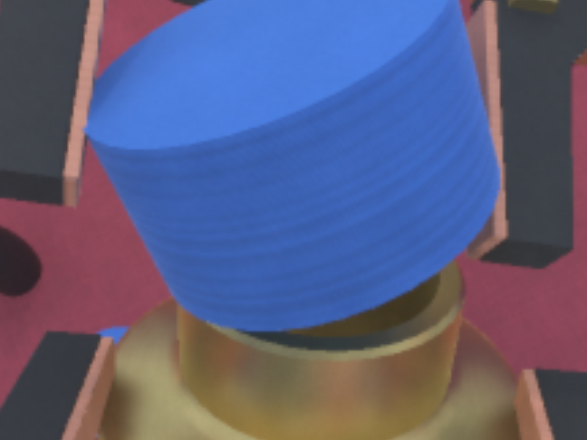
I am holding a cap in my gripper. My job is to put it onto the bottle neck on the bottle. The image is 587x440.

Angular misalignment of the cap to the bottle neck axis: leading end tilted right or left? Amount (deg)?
right, 21°
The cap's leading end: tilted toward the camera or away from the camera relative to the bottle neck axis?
away
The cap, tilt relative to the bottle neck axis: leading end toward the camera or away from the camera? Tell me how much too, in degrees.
away, 5°
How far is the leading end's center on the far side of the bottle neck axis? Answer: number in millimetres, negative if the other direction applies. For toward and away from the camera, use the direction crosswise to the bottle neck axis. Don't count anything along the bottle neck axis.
-3.4
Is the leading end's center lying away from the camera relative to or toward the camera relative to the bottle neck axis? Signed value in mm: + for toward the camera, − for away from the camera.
+3.4
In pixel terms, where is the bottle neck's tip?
[320, 265]
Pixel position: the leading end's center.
[324, 212]
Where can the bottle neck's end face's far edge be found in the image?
[325, 200]
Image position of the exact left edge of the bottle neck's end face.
[184, 254]
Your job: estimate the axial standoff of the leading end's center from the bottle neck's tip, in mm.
11.4 mm
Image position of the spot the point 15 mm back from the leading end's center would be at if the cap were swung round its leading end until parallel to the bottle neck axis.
[331, 117]
